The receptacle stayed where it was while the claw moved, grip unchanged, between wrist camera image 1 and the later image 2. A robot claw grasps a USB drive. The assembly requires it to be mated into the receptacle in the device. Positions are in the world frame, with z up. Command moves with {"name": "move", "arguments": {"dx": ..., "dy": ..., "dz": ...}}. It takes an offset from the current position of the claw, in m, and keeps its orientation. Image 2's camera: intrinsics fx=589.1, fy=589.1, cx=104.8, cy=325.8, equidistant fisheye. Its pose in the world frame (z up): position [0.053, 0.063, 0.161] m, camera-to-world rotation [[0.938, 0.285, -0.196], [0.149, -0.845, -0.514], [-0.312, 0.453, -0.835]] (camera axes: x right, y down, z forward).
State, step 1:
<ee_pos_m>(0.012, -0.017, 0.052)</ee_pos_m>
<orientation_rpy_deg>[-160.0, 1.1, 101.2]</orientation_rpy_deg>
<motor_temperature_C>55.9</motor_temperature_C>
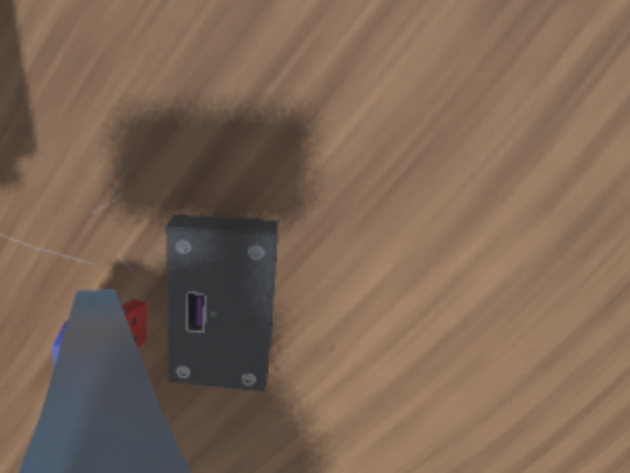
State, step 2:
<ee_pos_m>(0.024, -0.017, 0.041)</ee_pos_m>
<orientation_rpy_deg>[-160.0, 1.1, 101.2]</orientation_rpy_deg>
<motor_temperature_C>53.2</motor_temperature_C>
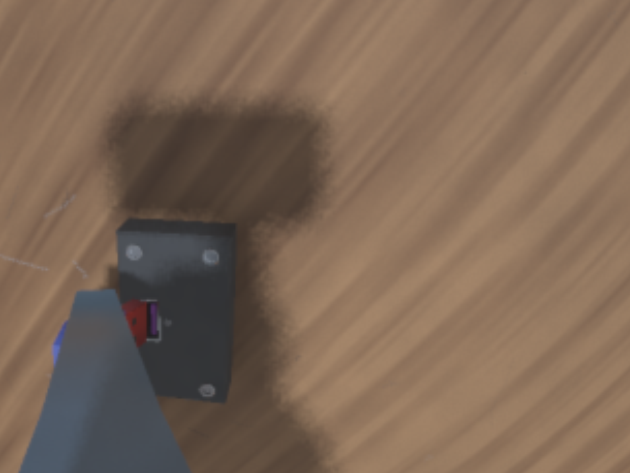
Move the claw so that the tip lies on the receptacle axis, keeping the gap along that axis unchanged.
{"name": "move", "arguments": {"dx": 0.001, "dy": -0.005, "dz": 0.000}}
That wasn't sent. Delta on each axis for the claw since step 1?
(0.012, 0.000, -0.011)
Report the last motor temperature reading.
53.2 C
